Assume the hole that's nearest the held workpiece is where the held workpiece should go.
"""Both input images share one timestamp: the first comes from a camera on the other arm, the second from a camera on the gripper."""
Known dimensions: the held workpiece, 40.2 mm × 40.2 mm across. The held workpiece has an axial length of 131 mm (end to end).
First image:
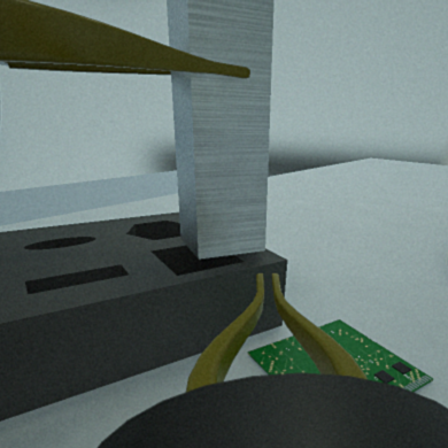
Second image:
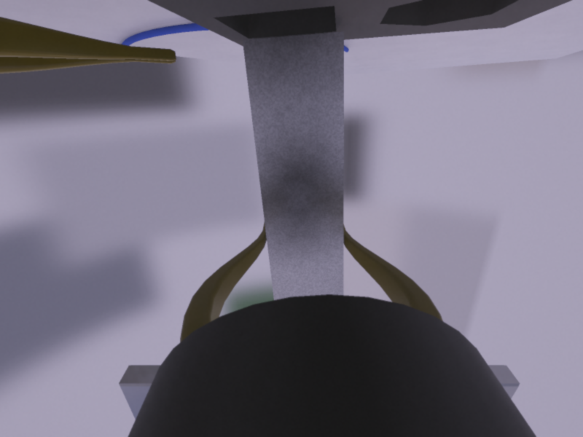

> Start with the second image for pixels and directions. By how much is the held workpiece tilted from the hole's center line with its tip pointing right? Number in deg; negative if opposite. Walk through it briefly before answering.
Tip at (292, 44)
50 mm back along its center line: (299, 153)
If it were straight, that would be at (296, 153)
The difference has a component of 2.8 px right
At about 1.88 px/mm, that's 2.8 / 1.88 = 1.5 mm
Its tail end leans asin(1.5 / 50) = 2° that way, so its tip points left
Final answer: -2
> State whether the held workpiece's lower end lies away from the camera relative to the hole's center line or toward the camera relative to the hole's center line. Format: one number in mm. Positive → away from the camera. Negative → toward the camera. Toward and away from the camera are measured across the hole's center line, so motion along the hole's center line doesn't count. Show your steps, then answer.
The second image: tip at (292, 44), hole at (283, 25)
The first image: tip at (221, 244), hole at (196, 256)
Let g be the gap along the axis, d the offset away from the second image's camera, and s the offset to the right in the second image
s ≈ 3.7 mm
In the second image it looks 7.5 mm out along the axis: 0.98 g + 0.19 d = 7.5
In the first image it looks 15.1 mm across the axis (right is positive): 0.96 d - 0.26 s = 15.1
Solving: g = 4.4 mm, d = 16.7 mm
Final answer: 16.7
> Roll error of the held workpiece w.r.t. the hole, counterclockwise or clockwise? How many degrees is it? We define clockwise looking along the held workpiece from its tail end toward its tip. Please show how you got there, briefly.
Across its tip, its midline runs from (249, 48) to (336, 41)
Matched to the hole, that would run from (250, 49) to (336, 39)
So it's rolled about 9° clockwise
Final answer: Clockwise, 9°
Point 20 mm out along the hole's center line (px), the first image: (195, 223)
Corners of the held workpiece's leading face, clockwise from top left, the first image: (180, 238), (239, 232), (265, 250), (198, 259)
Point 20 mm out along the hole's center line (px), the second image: (285, 81)
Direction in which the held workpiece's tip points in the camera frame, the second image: [-0.07, -0.92, -0.40]
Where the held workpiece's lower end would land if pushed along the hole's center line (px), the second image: (292, 33)
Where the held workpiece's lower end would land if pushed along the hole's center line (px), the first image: (221, 251)
